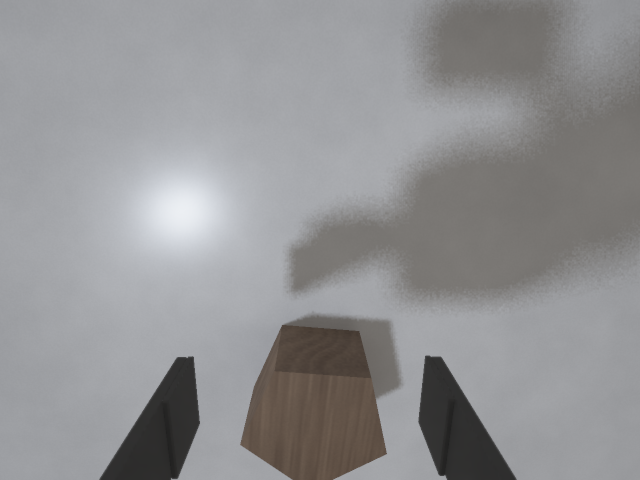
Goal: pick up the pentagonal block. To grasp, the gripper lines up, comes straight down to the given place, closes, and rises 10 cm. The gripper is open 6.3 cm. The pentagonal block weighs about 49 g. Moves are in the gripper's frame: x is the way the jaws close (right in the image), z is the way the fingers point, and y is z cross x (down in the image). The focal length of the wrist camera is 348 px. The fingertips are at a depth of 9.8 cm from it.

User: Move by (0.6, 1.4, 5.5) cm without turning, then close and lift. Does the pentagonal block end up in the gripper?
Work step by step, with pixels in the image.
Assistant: Open fingertips: (252, 333) and (394, 332)
Their height above the table: 1.0 cm
Way in: clear.
The fingers overlap it by 2.5 cm from their tips.
Width at the pads: 4.1 cm
Once gripped, the pads press on it about 20° from head-on.
Weight: about 49 g
Center of mass: (316, 398), 2.4 cm horizontally from the middle of where it's gripped
The pads can hold that.
Answer: Yes.
